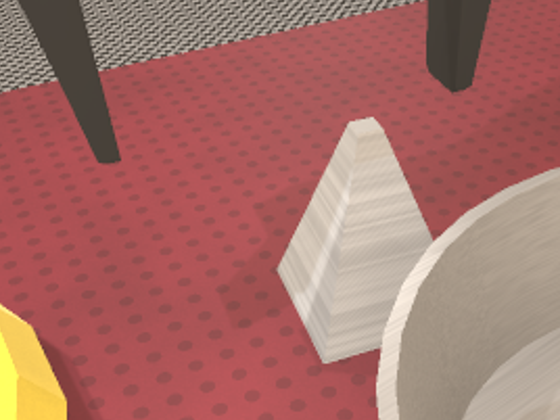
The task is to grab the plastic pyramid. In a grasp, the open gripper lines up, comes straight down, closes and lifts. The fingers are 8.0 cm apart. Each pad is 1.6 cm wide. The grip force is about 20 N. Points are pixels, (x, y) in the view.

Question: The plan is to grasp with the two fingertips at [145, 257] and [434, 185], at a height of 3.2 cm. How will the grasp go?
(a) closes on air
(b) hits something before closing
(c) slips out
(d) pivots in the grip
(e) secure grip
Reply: e
